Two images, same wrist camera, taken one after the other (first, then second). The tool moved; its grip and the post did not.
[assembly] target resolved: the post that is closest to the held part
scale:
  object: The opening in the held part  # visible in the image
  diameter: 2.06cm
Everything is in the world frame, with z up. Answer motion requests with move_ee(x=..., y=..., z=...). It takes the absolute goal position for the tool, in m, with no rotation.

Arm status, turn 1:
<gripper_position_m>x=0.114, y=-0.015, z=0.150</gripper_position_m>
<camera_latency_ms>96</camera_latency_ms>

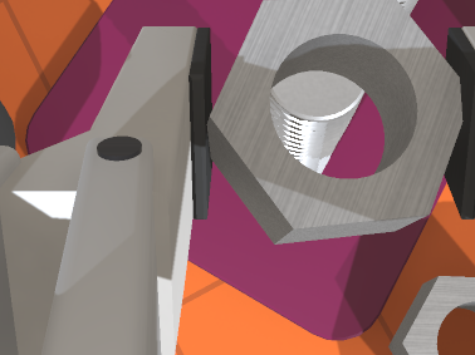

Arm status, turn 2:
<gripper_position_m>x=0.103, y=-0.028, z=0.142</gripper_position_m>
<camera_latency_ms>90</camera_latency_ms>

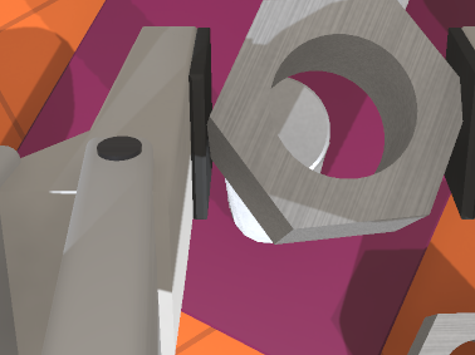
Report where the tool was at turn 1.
x=0.114, y=-0.015, z=0.150
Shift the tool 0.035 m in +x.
move_ee(x=0.138, y=-0.028, z=0.142)
